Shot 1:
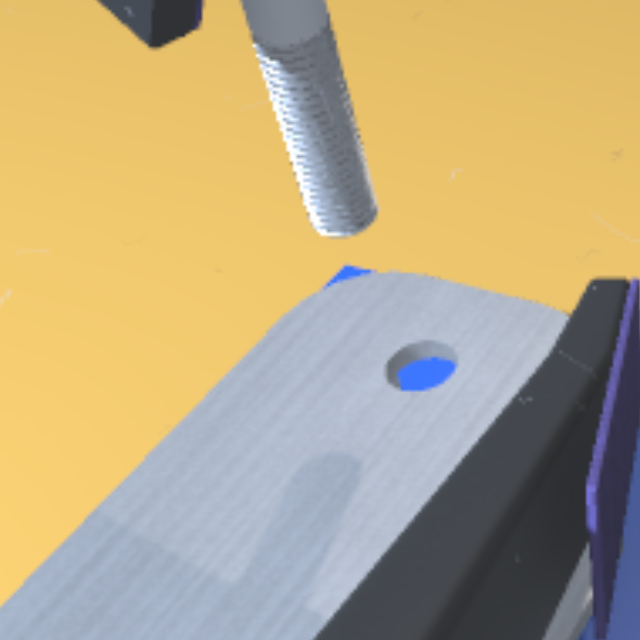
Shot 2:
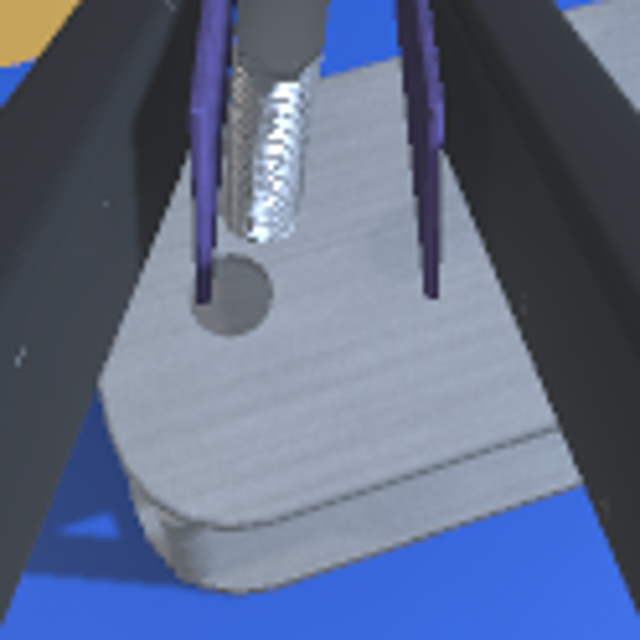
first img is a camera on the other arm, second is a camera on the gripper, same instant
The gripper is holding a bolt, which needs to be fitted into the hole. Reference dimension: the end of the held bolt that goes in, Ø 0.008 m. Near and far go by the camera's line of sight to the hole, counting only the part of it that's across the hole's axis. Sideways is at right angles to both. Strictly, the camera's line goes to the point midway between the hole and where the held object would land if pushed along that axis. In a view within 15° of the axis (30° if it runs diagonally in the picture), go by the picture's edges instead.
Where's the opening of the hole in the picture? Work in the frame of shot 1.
[421, 365]
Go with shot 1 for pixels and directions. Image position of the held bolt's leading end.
[344, 214]
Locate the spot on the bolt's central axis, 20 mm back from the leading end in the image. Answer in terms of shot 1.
[308, 87]
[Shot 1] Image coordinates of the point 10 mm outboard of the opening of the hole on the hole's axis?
[406, 309]
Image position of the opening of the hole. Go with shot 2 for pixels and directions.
[230, 294]
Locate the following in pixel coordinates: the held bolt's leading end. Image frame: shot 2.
[259, 209]
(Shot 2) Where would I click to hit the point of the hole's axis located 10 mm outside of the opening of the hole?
[227, 263]
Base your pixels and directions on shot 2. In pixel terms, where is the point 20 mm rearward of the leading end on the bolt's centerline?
[273, 91]
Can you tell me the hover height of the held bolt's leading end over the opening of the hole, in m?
0.027
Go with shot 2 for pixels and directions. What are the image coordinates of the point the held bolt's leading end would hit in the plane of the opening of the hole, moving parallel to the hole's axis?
[264, 303]
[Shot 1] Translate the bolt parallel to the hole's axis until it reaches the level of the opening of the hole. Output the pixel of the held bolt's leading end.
[393, 379]
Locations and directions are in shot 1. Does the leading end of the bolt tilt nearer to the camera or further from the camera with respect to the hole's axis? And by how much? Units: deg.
11° further
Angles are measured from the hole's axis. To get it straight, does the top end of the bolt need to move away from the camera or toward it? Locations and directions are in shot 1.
Away
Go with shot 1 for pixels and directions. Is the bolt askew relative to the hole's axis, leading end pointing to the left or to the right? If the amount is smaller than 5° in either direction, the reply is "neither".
neither
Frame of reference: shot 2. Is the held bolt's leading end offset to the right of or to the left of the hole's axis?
right
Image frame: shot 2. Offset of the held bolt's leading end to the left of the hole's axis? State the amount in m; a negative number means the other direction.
-0.004
